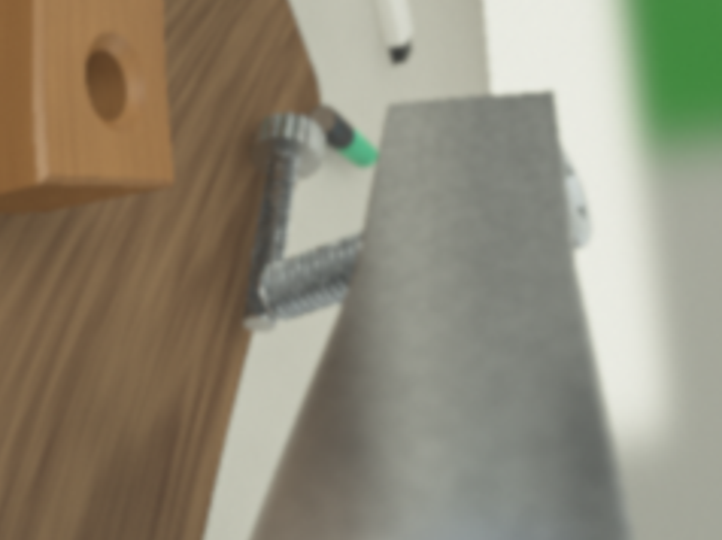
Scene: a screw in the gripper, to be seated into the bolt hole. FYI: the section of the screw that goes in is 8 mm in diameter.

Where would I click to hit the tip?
[277, 293]
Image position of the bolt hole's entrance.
[117, 81]
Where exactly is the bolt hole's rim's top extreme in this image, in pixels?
[113, 45]
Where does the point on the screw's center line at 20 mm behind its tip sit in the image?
[406, 248]
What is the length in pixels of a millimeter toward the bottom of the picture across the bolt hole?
7.8
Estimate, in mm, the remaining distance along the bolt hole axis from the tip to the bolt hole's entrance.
13.9 mm
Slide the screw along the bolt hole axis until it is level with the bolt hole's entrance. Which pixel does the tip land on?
[190, 302]
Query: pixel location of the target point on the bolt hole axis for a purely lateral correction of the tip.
[208, 57]
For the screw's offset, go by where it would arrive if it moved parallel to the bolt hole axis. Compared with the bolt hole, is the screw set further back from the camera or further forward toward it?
Further back
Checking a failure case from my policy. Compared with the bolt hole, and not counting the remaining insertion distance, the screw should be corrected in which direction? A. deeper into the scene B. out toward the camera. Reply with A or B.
B
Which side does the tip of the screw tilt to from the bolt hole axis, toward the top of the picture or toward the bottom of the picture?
Down
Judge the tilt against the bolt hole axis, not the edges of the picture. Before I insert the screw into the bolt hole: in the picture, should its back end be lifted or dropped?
Dropped
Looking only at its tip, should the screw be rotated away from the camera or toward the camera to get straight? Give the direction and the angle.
Toward the camera, 10°
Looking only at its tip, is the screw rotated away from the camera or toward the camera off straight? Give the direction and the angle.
Away from the camera, 10°
